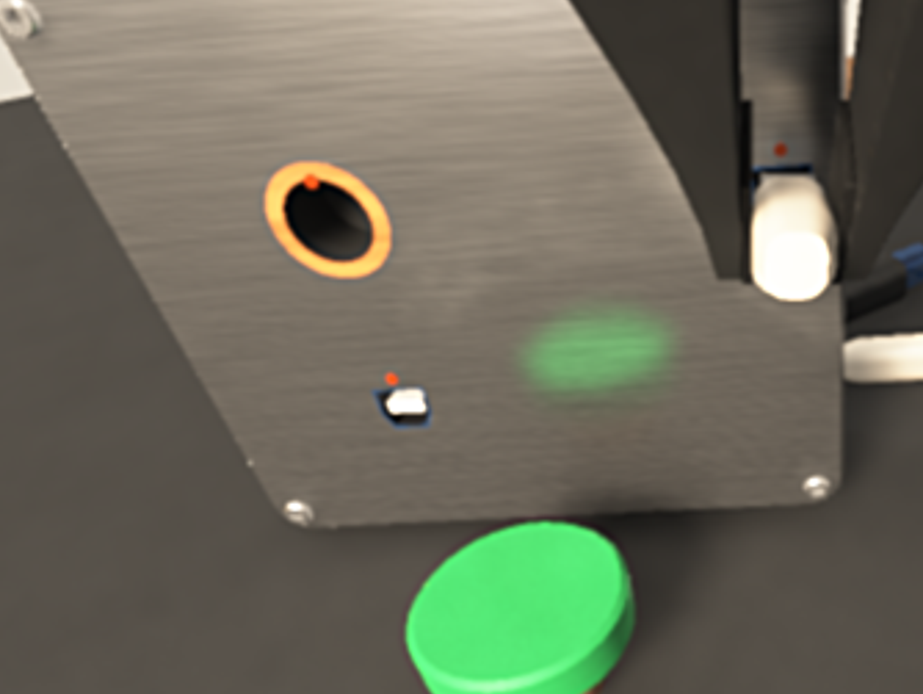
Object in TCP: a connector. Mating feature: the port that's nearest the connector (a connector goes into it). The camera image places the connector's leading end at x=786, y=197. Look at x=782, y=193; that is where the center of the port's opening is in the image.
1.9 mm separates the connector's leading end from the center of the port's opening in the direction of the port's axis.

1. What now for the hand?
Tilt the connector's rear end 7.5° away from the camera, pivoting on its leading end. Twist it 3.7° counterclockwise, as seen from its rear end. Move the connector 0.6 mm left. Then push it straight in.

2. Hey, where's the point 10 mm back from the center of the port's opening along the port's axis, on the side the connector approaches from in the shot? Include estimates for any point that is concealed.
x=784, y=216

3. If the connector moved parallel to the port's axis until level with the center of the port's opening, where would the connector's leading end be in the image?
x=786, y=193
